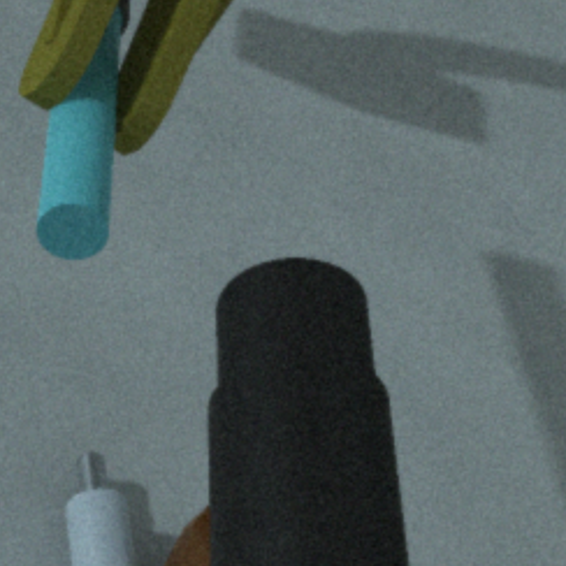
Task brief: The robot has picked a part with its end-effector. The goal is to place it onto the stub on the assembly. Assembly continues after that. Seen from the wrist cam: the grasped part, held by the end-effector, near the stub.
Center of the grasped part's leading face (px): [291, 307]
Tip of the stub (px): [72, 232]
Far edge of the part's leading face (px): [287, 356]
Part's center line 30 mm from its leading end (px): [307, 528]
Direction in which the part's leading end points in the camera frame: [-0.05, -0.73, 0.68]
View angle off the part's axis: 48.7°
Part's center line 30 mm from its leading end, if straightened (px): [308, 504]
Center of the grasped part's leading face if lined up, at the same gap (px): [64, 325]
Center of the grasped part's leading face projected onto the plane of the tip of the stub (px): [284, 216]

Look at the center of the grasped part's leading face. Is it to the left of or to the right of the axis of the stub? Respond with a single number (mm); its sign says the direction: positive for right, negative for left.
+26.1

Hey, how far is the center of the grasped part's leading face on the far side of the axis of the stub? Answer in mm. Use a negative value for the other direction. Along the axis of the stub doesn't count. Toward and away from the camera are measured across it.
-2.7

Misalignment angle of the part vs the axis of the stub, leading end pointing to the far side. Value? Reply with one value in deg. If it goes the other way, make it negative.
-7.6

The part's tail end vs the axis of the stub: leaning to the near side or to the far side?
Far side
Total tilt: 7.6°
